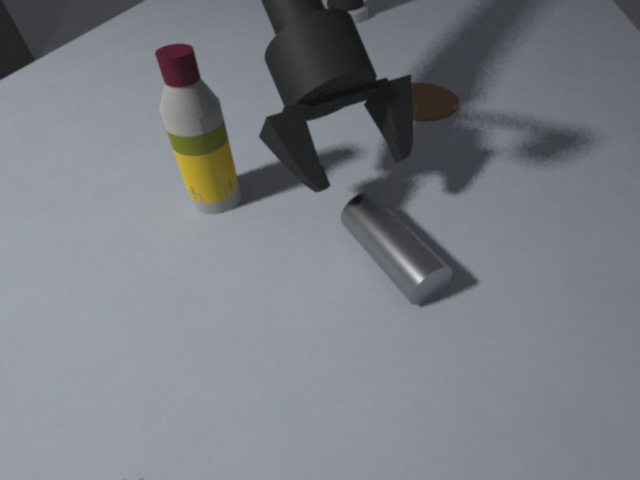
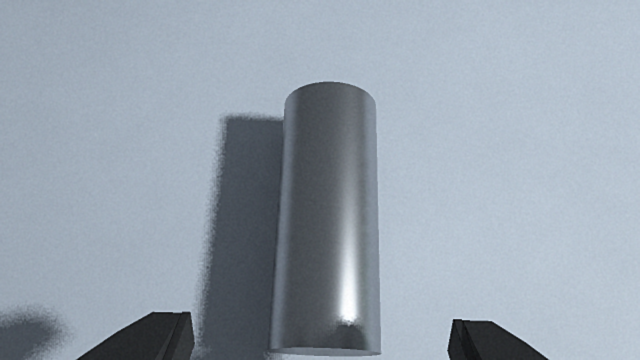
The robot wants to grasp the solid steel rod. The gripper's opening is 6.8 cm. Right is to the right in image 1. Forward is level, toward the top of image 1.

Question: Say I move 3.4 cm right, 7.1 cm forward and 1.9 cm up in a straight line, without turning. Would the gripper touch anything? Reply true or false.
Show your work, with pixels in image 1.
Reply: Path of the gripper's tip: (364, 174) to (398, 108)
Height above the table: 6.1 cm to 8.0 cm
Nothing is in the way.
Answer: false
